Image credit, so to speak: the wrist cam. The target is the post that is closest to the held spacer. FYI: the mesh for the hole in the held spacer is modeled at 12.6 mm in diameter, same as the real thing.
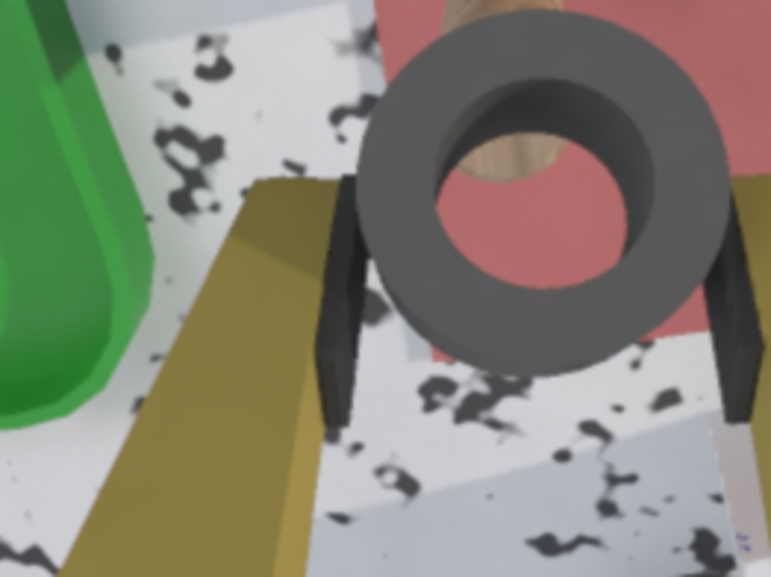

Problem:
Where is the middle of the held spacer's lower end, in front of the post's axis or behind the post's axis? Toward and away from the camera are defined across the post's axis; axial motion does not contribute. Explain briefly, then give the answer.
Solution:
Leading end at (530, 222), post at (499, 120)
Gap along the axis ≈ 14.7 mm
Pushed straight on, it lands at (529, 139)
Its miss has a component of 18.1 px away from the viewer
Scale that way ≈ 11.81 px/mm
Offset = 18.1 / 11.81 = 1.5 mm
Final answer: behind
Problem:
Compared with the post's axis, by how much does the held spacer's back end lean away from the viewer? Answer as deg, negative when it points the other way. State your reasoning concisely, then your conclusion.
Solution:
Leading end at (530, 222)
10 mm back along its center line: (540, 193)
If it were straight, that would be at (532, 294)
The difference has a component of 86.2 px toward the viewer
At about 14.45 px/mm, that's 86.2 / 14.45 = 6.0 mm
Its back end leans asin(6.0 / 10) = 37° that way, so its leading end points away from the viewer
Final answer: -37
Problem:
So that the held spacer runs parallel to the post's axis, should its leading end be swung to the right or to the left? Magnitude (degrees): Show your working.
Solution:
Leading end at (530, 222)
10 mm back along its center line: (540, 193)
If it were straight, that would be at (532, 294)
The difference has a component of 7.6 px to the right
At about 16.96 px/mm, that's 7.6 / 16.96 = 0.4 mm
Its back end leans asin(0.4 / 10) = 2° that way, so its leading end points to the left
Final answer: 2° right
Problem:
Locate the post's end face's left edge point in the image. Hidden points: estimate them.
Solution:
(436, 119)
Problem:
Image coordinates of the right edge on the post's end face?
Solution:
(562, 121)
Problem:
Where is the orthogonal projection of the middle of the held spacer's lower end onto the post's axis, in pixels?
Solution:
(496, 202)
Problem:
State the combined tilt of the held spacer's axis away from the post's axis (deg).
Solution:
37
